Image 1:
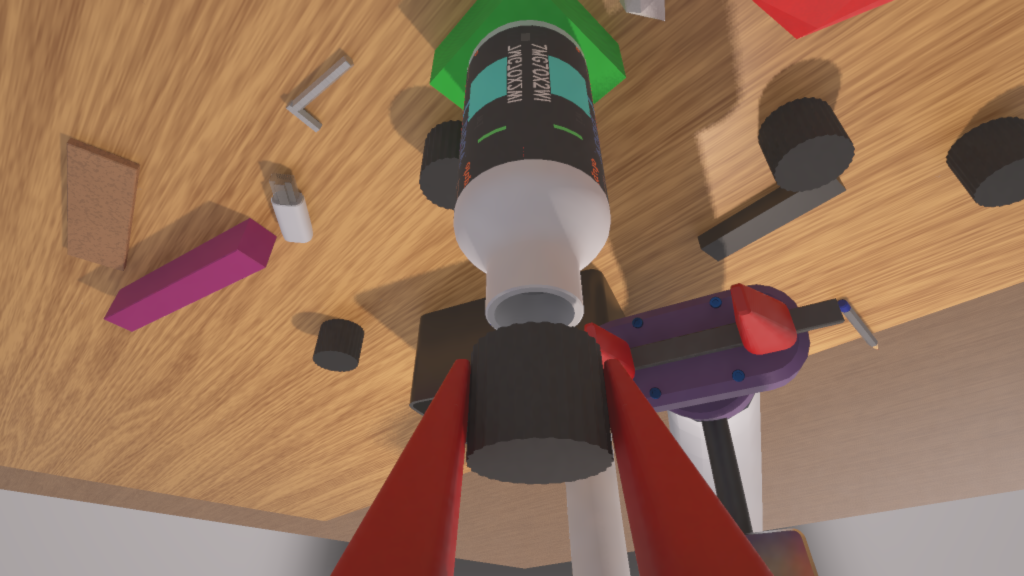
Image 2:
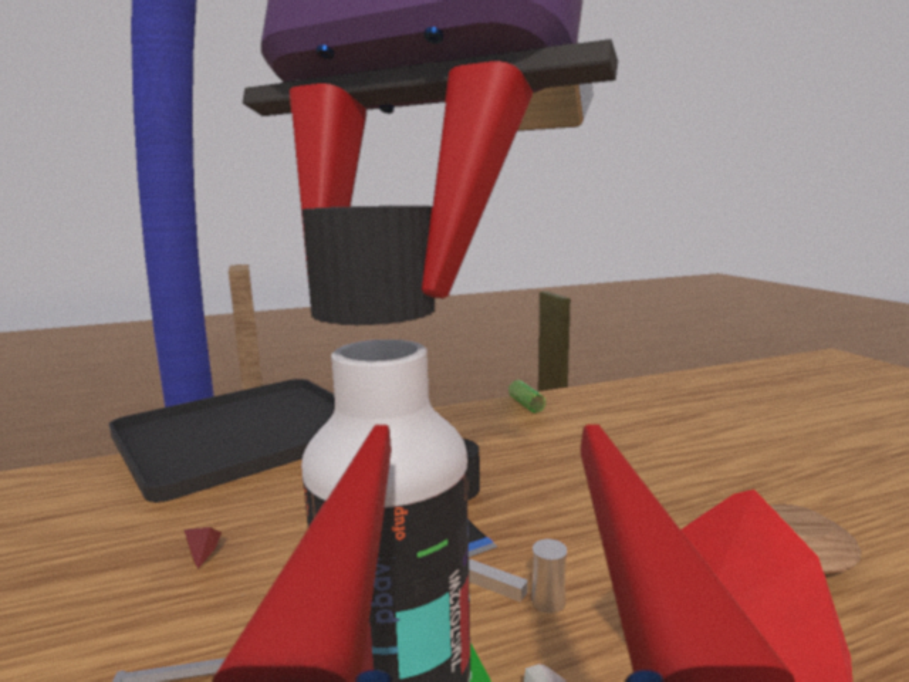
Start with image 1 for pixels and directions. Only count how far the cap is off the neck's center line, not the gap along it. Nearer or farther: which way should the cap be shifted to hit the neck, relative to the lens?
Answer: Nearer
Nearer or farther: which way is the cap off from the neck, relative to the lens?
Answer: Farther
